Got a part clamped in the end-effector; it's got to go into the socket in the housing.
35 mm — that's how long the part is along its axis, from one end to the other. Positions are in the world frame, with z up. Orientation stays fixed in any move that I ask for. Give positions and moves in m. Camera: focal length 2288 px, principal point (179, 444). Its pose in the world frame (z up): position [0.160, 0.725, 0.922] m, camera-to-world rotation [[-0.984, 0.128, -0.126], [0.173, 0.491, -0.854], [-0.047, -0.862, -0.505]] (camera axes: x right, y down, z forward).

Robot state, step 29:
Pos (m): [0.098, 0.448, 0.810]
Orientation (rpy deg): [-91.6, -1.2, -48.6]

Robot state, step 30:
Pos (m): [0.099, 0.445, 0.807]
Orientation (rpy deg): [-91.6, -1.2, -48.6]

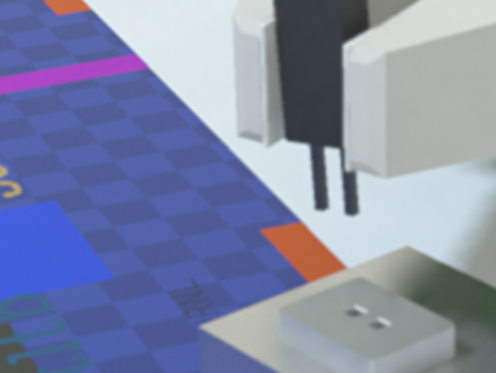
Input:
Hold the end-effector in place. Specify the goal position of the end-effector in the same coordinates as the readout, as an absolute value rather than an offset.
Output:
[0.099, 0.445, 0.807]
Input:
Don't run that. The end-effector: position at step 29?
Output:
[0.098, 0.448, 0.810]
